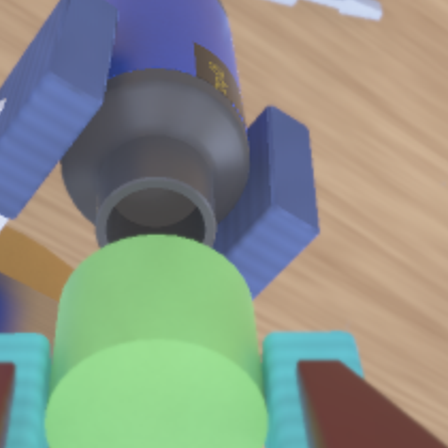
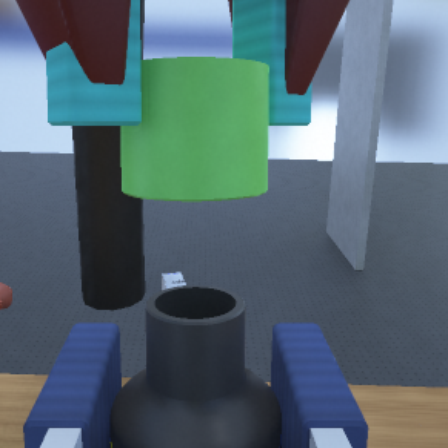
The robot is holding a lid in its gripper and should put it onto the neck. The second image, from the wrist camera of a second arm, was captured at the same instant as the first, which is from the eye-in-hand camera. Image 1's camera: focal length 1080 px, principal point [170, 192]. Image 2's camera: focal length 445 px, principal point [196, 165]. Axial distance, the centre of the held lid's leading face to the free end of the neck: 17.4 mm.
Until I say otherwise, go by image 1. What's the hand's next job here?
It's lined up and straight, so slide it straight on.
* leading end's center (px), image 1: [156, 314]
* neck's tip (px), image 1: [155, 230]
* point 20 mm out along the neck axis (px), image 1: [156, 329]
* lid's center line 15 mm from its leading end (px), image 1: [156, 406]
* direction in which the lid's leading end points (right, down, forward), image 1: [-0.01, -0.51, 0.86]
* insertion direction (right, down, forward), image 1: [-0.01, -0.51, 0.86]
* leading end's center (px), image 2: [194, 190]
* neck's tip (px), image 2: [195, 301]
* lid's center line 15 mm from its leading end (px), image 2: [194, 89]
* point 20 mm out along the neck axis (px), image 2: [194, 172]
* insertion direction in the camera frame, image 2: [0.00, 1.00, 0.08]
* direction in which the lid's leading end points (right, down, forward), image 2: [0.00, 1.00, 0.08]
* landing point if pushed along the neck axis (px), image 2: [195, 301]
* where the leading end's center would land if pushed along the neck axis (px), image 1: [155, 230]
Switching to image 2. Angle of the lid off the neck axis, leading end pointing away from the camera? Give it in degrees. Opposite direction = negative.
0
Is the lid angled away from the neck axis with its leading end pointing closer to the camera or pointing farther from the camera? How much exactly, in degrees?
0°
